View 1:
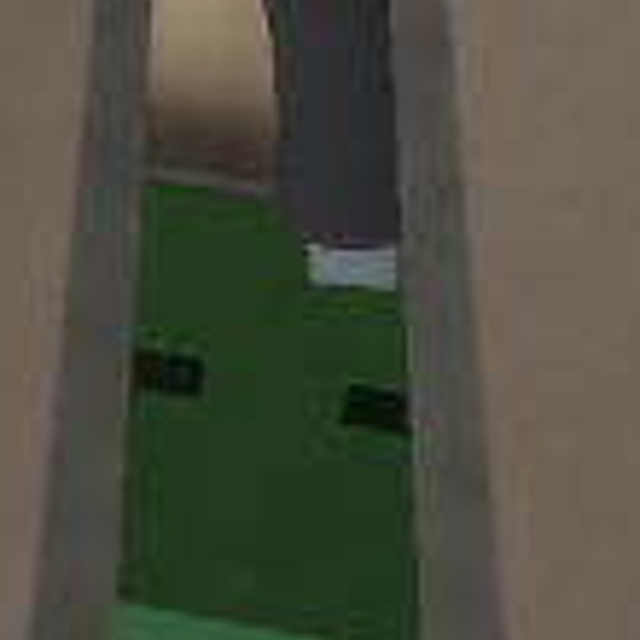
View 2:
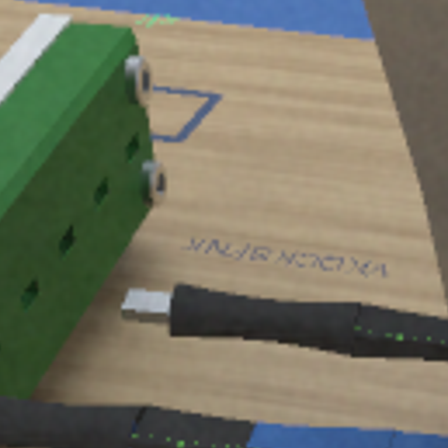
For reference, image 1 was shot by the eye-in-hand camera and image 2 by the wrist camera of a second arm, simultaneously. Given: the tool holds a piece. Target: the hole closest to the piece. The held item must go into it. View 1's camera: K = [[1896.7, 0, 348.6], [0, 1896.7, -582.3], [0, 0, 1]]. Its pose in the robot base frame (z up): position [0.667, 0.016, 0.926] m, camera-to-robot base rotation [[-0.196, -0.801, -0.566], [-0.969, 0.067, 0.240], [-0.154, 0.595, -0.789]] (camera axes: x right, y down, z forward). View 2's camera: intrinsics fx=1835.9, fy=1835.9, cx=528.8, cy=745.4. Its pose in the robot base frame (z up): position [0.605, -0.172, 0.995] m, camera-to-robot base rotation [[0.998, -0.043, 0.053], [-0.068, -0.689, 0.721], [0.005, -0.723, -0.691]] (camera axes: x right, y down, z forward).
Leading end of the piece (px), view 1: (356, 271)
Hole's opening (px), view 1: (390, 409)
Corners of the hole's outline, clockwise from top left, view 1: (348, 381), (438, 396), (433, 438), (342, 422)
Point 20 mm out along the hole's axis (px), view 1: (406, 229)
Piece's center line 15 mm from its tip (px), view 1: (341, 96)
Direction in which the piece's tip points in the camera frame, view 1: [0.06, 0.85, 0.52]
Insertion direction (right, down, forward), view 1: [-0.03, 0.80, 0.61]
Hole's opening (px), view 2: (30, 295)
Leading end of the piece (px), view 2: (125, 304)
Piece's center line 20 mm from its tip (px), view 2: (278, 321)
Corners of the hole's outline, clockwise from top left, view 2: (36, 276), (39, 293), (24, 314), (21, 297)
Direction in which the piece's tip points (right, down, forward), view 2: [-0.99, -0.11, -0.02]
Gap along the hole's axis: 11.7 mm
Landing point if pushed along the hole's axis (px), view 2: (39, 296)
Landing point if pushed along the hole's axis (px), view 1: (351, 373)
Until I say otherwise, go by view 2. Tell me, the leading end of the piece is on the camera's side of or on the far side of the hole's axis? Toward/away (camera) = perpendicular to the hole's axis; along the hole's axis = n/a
Far side
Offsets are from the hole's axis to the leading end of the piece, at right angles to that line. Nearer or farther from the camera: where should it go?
nearer
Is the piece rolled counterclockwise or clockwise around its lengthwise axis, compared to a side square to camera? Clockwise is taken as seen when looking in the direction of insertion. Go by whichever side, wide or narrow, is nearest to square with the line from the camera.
Counterclockwise
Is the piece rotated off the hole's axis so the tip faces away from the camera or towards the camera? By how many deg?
7° towards
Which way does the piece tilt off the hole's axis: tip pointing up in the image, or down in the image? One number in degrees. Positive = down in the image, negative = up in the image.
-1
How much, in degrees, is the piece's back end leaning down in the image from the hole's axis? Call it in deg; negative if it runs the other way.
+1
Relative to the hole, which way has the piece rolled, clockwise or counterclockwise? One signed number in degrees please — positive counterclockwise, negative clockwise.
+1
